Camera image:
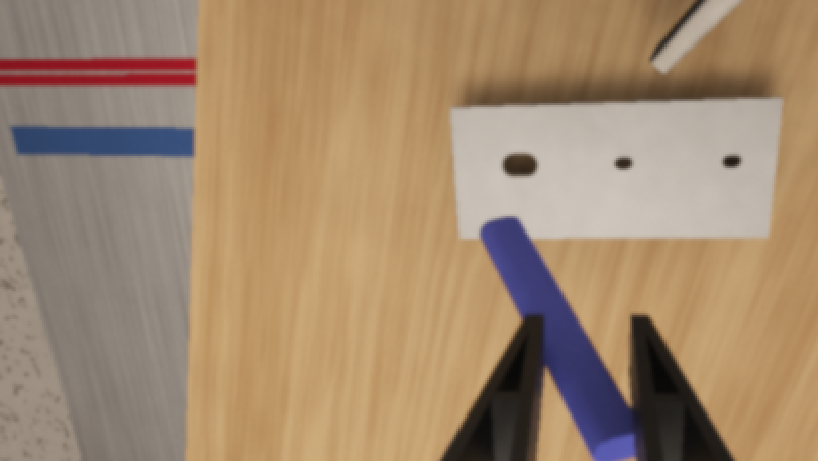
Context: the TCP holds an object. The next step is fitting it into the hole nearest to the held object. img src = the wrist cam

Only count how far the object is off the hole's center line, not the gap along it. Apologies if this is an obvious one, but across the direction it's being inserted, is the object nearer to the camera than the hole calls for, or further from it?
nearer

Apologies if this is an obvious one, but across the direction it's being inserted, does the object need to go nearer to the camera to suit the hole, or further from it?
further

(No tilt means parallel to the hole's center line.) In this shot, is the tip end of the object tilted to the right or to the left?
It's tilted to the left.

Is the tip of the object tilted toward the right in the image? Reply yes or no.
no

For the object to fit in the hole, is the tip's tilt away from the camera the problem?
No

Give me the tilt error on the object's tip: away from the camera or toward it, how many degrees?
Toward the camera, 7°
